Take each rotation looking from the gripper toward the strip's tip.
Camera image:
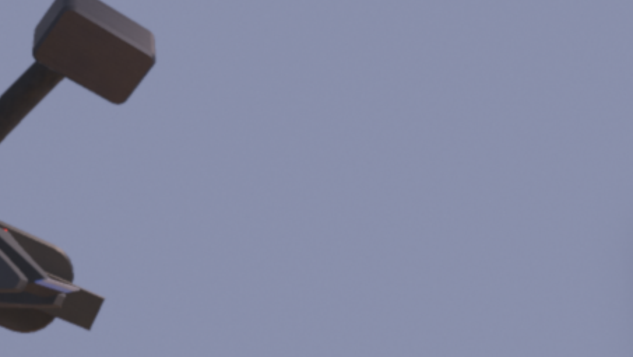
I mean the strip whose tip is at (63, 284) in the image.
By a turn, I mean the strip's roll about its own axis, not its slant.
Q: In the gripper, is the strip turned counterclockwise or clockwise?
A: clockwise
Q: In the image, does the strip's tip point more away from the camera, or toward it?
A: toward
